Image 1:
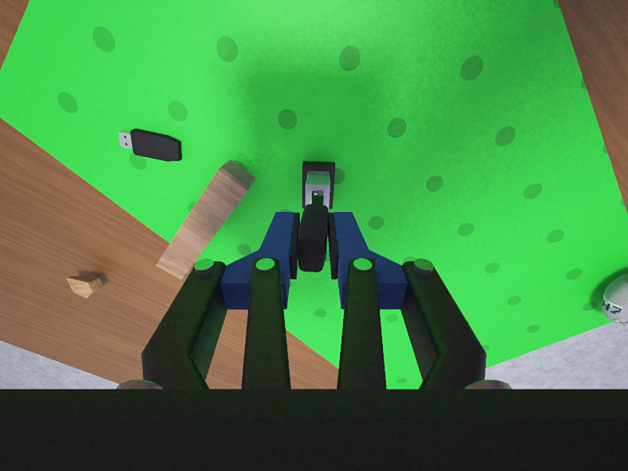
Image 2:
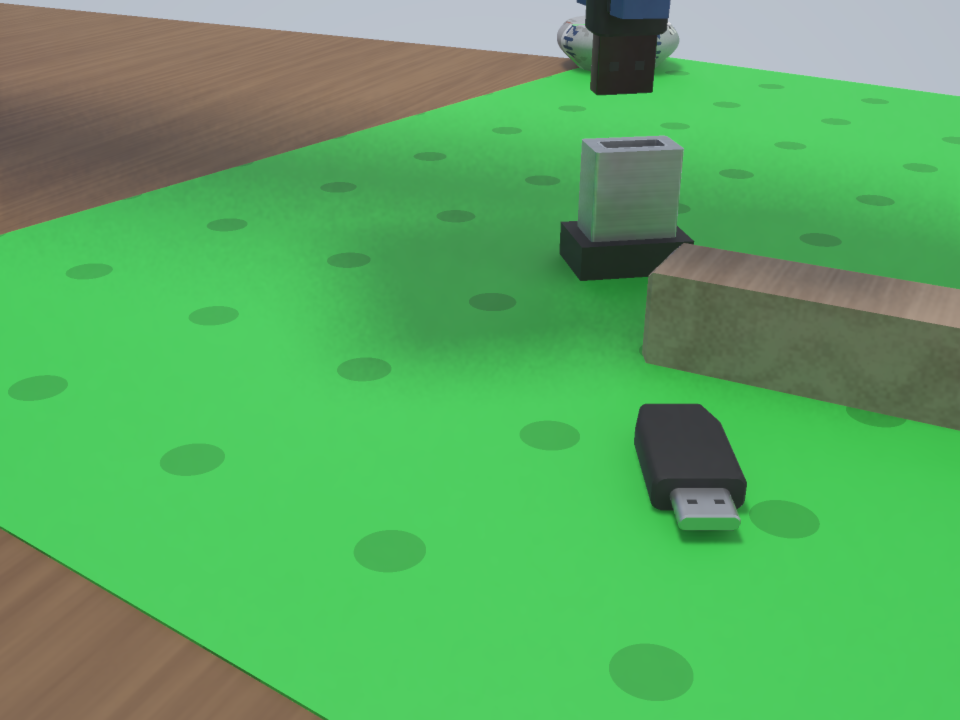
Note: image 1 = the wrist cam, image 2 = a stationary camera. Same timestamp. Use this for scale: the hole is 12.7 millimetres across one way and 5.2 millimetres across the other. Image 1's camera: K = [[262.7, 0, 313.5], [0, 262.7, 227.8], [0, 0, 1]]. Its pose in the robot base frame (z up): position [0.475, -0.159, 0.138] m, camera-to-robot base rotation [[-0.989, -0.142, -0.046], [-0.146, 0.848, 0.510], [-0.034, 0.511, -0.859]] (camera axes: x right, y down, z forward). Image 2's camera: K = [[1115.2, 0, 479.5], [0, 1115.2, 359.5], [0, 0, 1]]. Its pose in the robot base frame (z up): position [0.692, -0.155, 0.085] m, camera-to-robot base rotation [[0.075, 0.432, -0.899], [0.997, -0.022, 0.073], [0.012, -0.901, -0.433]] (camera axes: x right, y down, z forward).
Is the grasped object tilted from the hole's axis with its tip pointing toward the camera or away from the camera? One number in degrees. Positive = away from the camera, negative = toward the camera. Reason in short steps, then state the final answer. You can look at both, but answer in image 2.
If it were straight, the grasped object would be seen about 78° from end-on
It's seen about 75° from end-on
Its rear end leans 78 - 75 = 3° toward the camera, so its tip points away from the camera
=> 3

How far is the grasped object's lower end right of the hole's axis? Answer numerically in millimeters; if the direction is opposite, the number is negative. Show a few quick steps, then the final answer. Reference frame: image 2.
Tip at (621, 91), hole at (632, 143)
Gap along the axis ≈ 10.6 mm
Pushed straight in, it lands at (617, 143)
Its miss has a component of 14.6 px left
Scale that way ≈ 4.9 px/mm
Offset = 14.6 / 4.9 = 3.0 mm
=> -3.0

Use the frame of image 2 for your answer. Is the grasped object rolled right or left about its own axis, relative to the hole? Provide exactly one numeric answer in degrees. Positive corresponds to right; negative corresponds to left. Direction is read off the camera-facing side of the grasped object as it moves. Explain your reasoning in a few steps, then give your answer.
Across its tip, its midline runs from (592, 93) to (649, 90)
Matched to the hole, that would run from (592, 92) to (649, 90)
So it's rolled about 1° right
=> 1
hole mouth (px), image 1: (317, 203)
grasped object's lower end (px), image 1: (318, 208)
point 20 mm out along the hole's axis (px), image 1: (316, 224)
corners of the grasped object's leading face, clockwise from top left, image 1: (313, 194), (323, 195), (323, 220), (313, 220)
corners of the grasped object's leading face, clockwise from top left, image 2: (589, 90), (645, 87), (653, 93), (596, 96)
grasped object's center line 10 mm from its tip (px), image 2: (624, 41)
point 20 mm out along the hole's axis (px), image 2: (639, 44)
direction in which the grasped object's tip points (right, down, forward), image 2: [-0.01, 0.88, 0.48]
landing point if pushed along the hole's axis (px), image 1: (318, 197)
